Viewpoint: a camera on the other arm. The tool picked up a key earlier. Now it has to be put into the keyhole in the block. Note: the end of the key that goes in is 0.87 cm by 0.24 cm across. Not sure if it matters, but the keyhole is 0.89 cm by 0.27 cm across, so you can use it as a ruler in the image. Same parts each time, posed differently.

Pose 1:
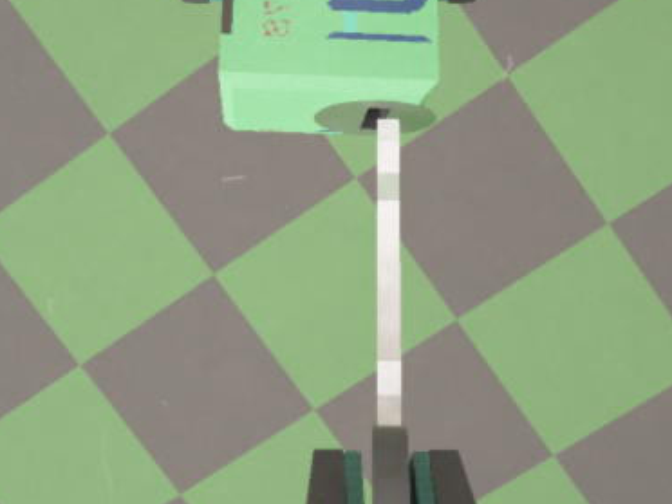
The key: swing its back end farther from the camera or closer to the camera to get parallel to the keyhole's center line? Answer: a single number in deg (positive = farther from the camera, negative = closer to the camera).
0
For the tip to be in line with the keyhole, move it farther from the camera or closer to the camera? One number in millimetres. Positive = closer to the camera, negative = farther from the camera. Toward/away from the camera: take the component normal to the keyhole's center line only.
-2.3
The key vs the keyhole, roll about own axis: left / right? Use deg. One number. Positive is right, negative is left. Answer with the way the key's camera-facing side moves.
-8
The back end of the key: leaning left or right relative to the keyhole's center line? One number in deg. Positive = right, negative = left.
0
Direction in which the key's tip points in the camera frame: [0.01, -0.97, 0.26]

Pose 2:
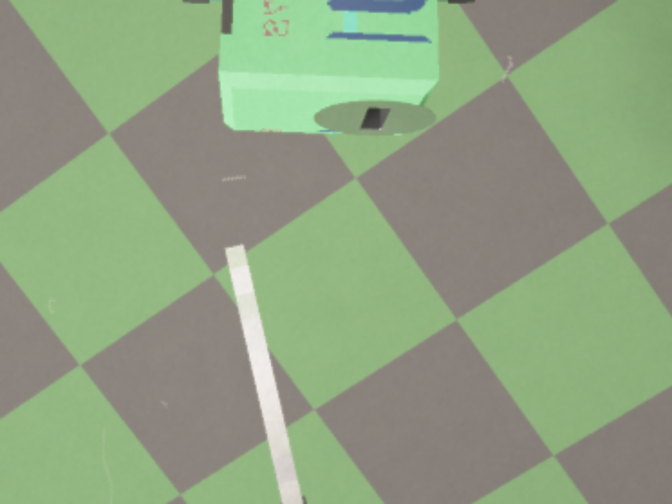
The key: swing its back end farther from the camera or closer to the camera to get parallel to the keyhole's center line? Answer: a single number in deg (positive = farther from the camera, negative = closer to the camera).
-1
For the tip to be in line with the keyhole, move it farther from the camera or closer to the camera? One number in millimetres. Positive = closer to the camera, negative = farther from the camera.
18.5
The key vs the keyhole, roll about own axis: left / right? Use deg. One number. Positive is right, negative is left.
-1
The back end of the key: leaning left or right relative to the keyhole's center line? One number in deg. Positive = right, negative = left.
15
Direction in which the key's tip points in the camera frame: [-0.25, -0.94, 0.22]

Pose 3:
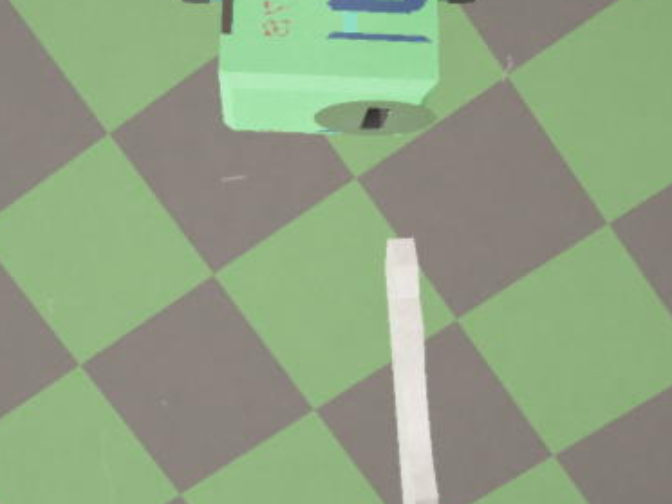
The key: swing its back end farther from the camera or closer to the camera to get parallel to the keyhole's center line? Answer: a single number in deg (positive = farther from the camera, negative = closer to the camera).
-9
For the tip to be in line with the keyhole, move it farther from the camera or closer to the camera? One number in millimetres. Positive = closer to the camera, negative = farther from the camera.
-3.0
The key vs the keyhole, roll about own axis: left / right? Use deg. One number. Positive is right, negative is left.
1
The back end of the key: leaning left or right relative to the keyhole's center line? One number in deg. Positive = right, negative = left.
4
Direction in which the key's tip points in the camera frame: [-0.07, -0.99, 0.11]

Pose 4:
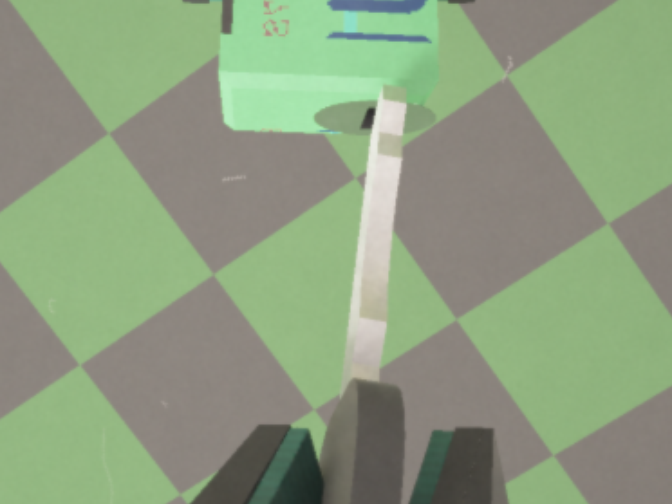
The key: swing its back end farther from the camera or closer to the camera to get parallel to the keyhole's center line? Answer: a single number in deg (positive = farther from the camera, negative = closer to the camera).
18
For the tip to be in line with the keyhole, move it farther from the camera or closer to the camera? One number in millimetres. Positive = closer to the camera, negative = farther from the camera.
-11.7
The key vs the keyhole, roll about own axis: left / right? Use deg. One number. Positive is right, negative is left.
2
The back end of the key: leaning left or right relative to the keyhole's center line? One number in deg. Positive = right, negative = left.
-5
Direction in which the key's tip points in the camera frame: [0.12, -0.83, 0.54]

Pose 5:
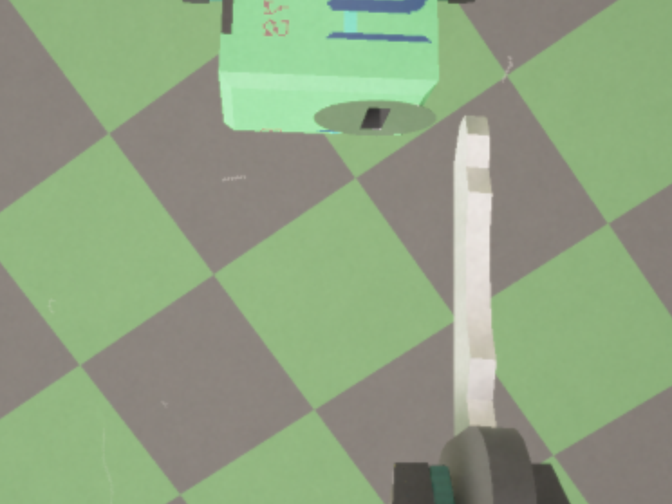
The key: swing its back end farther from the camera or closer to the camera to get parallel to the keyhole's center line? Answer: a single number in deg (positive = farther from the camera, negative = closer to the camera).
11
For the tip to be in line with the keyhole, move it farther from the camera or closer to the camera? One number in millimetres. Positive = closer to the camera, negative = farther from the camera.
-6.0
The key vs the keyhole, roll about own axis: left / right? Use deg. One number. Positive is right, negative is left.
-1
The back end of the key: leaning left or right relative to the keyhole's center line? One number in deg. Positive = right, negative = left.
-2
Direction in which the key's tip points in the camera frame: [0.06, -0.90, 0.44]

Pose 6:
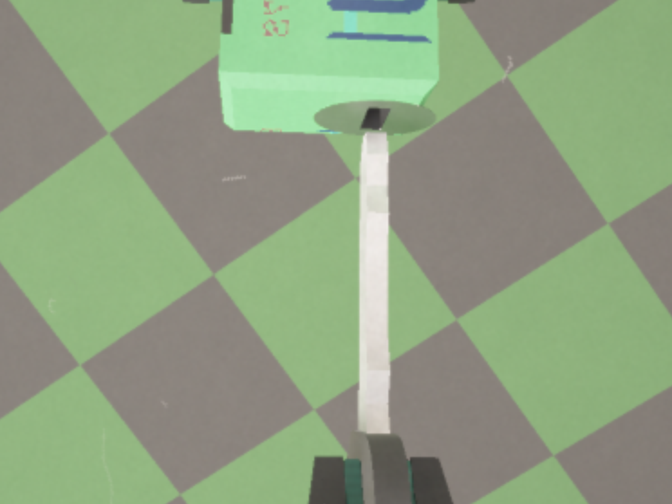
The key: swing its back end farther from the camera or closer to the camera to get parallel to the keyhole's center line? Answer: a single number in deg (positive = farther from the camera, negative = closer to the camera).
0
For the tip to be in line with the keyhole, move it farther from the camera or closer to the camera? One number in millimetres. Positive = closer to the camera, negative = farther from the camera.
0.0
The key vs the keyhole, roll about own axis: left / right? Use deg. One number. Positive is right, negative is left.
0
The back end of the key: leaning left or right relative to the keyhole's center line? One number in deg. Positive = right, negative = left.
0
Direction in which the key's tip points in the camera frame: [0.01, -0.97, 0.26]

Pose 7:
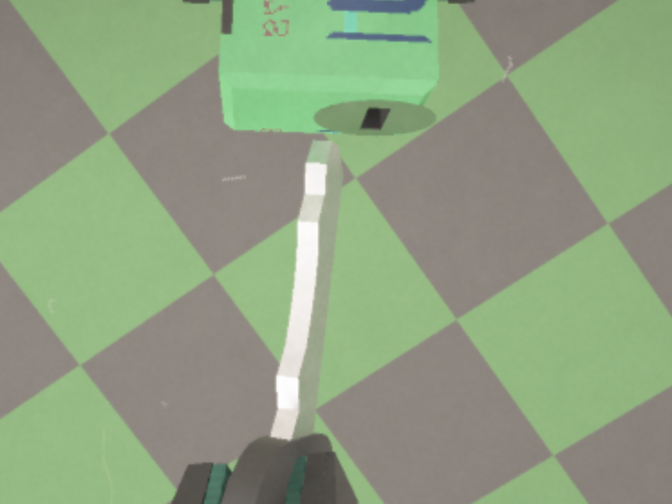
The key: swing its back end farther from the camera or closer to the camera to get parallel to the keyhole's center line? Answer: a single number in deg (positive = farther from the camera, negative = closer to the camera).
-4
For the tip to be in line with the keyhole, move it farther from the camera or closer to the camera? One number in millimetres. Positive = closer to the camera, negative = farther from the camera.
0.3
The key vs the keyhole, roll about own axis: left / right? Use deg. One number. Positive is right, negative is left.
-22
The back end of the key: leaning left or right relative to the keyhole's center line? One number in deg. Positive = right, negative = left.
-6
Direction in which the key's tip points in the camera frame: [0.12, -0.98, 0.18]

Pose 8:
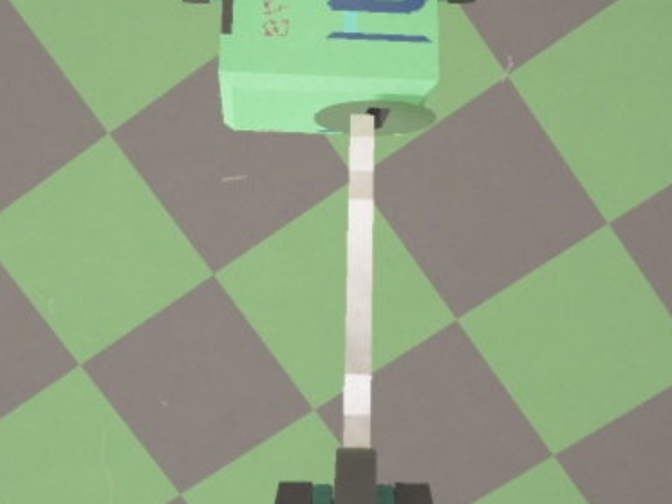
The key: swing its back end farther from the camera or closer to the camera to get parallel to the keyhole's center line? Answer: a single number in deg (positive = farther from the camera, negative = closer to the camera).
5
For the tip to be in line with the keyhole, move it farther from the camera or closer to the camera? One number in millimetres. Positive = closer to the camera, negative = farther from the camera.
-10.2
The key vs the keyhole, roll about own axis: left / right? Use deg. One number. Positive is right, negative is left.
-7
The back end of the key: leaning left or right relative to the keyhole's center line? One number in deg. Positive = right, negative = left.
-1
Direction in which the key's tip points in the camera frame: [0.03, -0.94, 0.35]
